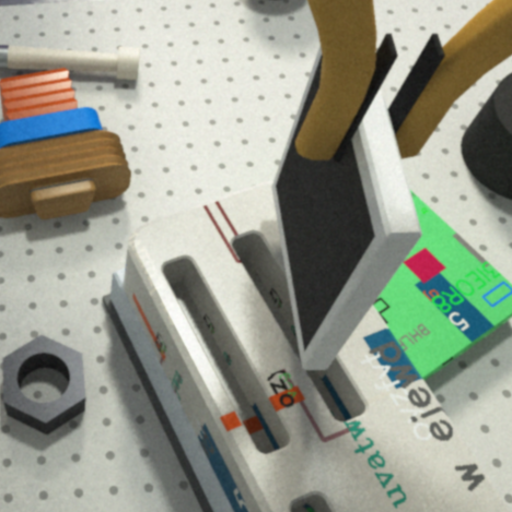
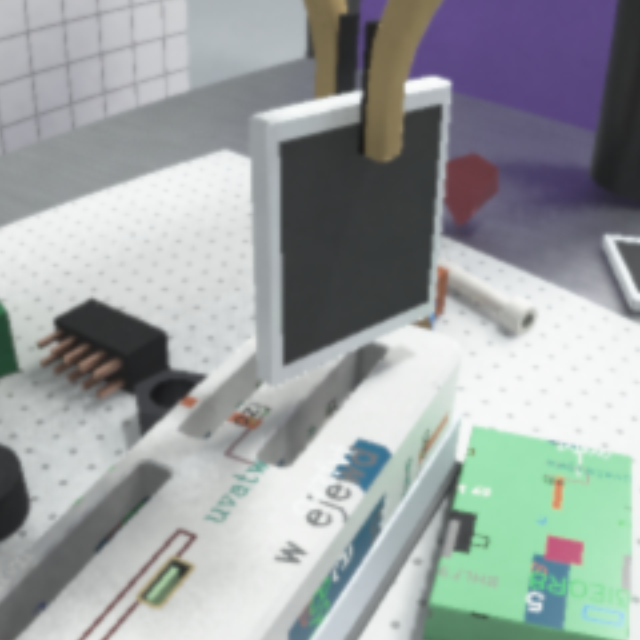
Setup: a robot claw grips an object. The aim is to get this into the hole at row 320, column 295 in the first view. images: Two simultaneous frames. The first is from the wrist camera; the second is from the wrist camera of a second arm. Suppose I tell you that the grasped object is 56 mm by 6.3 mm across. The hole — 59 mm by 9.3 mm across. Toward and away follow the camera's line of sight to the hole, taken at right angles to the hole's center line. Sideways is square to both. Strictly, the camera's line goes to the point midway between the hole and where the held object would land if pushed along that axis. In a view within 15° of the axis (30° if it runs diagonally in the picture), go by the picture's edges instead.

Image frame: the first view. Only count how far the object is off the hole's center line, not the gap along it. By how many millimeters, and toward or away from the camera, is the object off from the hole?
6.6 mm away from the camera.
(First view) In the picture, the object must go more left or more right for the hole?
More right
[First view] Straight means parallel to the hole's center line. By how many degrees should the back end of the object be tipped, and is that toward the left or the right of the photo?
2°, toward the right.
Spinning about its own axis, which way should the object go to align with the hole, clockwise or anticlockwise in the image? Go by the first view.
It should go anticlockwise.
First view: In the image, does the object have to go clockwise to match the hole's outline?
No.
